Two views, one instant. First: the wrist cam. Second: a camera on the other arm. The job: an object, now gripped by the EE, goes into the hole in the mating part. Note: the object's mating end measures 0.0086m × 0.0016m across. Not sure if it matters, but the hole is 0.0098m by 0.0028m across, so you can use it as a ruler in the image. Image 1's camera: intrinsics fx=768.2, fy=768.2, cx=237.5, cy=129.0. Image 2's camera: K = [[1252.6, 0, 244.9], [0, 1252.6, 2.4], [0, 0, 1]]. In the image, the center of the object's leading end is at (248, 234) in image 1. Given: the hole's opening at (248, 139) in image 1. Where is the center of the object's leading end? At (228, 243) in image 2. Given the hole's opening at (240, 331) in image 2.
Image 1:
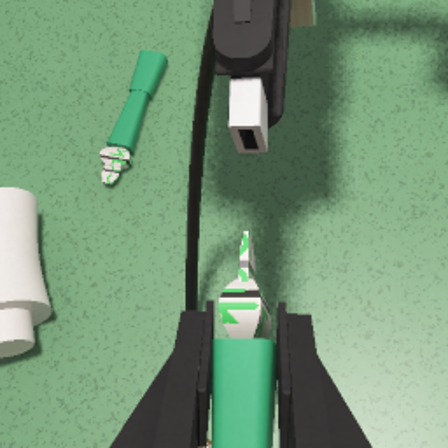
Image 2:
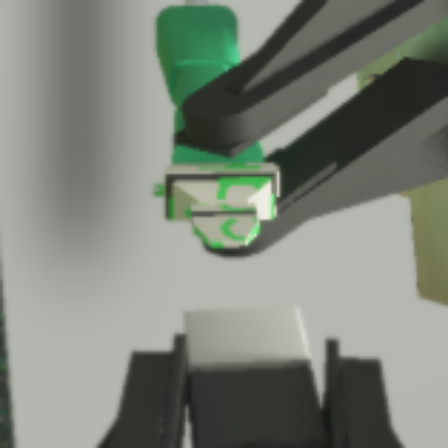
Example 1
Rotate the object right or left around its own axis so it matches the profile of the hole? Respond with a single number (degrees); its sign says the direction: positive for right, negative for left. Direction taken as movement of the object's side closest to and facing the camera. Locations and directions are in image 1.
0
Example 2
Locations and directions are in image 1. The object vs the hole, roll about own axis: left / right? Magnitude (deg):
0°
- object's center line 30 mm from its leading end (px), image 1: (243, 410)
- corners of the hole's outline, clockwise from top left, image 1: (237, 129), (252, 129), (258, 149), (245, 150)
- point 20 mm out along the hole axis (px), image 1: (246, 241)
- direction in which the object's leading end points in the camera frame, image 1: [0.03, -0.91, 0.42]
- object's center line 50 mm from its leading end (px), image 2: (205, 90)
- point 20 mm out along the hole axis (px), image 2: (226, 241)
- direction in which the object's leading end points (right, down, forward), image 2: [0.09, 0.32, -0.94]
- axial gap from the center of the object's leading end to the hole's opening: 19 mm
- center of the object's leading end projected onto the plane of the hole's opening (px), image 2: (242, 328)
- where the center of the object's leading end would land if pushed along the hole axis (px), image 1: (250, 139)
